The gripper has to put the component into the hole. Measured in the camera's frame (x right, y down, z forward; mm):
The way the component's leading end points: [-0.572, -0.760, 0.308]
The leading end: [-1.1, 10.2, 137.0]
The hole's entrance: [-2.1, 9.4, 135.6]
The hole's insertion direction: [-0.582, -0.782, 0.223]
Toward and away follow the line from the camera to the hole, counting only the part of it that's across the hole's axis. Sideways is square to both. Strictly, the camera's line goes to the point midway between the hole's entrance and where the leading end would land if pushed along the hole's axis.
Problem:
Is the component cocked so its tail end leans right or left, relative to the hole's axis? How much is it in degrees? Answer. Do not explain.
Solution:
0.0°
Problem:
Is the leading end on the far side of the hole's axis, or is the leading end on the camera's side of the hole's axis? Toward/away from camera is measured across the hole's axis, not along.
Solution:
Far side
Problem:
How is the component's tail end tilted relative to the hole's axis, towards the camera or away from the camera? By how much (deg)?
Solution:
Towards, 5.0°
